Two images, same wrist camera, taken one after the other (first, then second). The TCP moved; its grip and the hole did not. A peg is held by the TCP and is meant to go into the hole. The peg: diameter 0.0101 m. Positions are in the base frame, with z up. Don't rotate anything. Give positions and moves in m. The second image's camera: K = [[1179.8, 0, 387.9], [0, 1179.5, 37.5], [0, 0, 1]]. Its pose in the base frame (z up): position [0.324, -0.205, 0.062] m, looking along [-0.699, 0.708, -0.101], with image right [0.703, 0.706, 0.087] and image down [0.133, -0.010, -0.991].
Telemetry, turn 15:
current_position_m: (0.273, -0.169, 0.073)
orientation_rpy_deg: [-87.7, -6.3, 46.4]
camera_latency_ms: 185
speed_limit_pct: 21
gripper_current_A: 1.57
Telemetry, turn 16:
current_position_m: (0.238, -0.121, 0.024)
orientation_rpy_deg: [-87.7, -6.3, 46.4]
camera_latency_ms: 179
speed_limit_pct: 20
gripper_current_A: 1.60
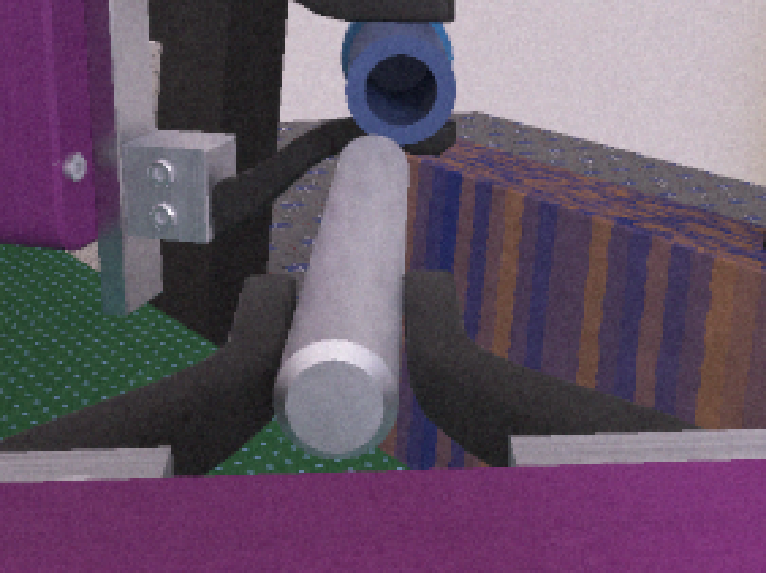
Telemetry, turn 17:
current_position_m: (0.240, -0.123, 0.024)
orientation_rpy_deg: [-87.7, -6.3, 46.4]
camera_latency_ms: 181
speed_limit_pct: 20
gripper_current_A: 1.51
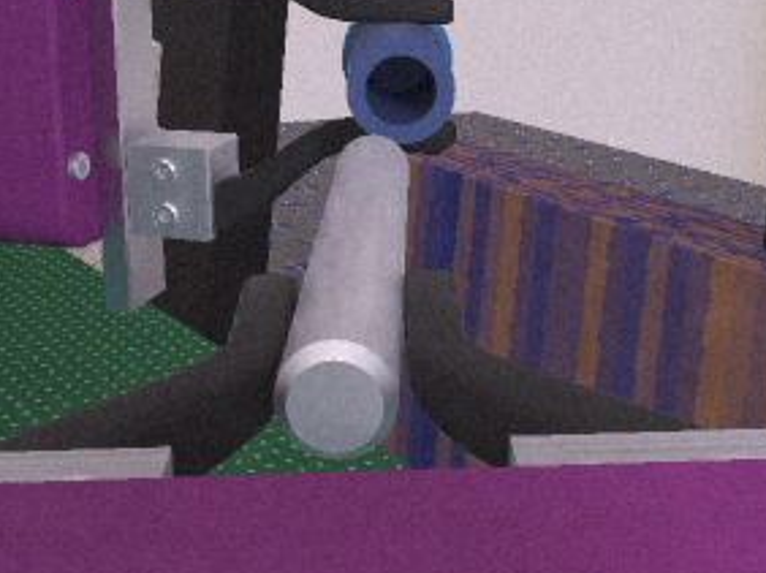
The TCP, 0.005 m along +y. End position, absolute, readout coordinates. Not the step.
(0.240, -0.118, 0.024)
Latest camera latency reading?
181 ms
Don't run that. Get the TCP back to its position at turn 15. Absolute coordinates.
(0.273, -0.169, 0.073)
